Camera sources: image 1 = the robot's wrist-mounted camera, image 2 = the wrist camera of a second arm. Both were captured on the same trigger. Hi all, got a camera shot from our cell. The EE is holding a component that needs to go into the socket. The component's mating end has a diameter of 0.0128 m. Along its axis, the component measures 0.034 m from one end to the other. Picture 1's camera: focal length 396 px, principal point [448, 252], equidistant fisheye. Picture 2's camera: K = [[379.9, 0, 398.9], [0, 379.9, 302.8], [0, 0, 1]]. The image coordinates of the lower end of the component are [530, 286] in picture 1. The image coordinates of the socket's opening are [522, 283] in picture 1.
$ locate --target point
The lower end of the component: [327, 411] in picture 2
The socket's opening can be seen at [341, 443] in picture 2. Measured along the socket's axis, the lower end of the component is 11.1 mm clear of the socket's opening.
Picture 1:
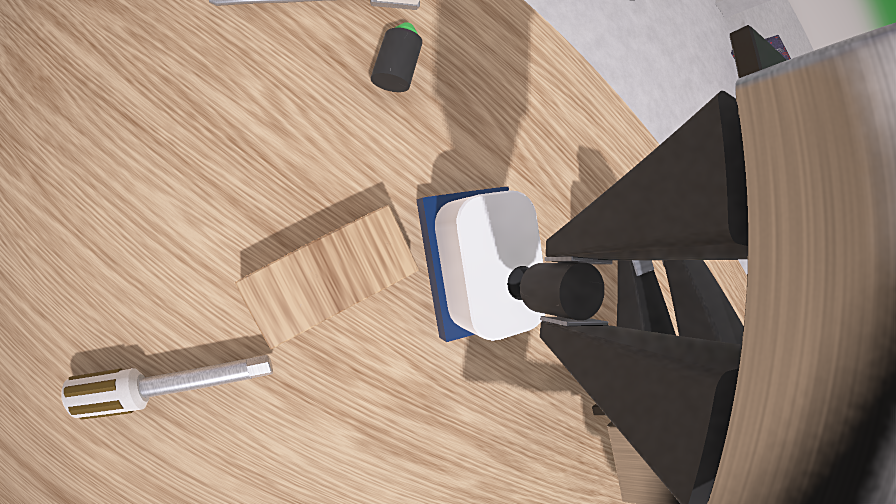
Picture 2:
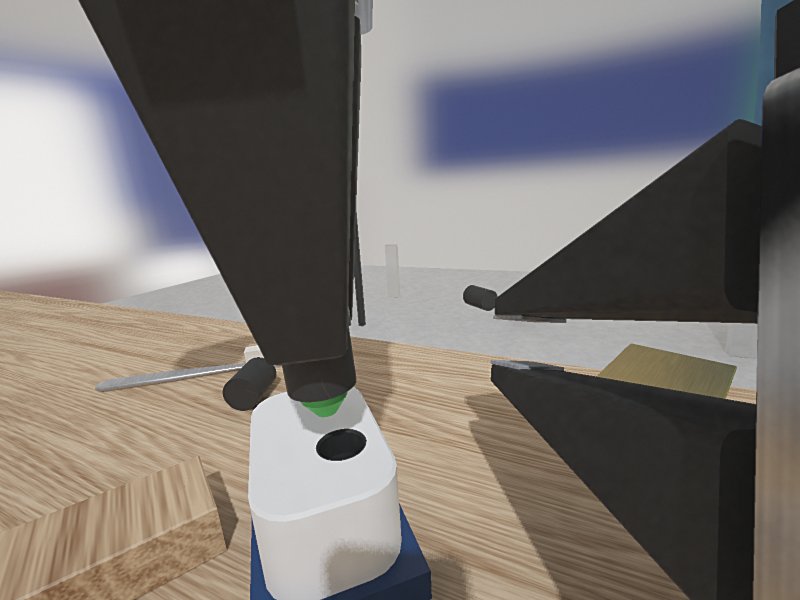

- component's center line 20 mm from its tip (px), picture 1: [559, 289]
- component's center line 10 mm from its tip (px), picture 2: [321, 378]
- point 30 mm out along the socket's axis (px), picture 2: [330, 347]
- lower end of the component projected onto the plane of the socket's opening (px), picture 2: [331, 445]
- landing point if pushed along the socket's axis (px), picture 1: [516, 283]

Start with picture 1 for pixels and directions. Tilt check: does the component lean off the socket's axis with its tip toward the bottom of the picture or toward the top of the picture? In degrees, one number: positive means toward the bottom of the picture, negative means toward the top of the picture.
3

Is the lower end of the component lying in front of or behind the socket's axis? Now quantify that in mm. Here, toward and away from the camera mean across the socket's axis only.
in front, 3 mm

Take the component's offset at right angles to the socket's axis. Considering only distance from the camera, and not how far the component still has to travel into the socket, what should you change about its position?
Move it farther from the camera

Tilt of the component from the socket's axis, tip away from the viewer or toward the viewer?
away

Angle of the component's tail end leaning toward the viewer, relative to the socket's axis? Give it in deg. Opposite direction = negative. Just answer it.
3

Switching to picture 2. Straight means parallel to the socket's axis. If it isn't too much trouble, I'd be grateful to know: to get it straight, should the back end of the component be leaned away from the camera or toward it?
Toward
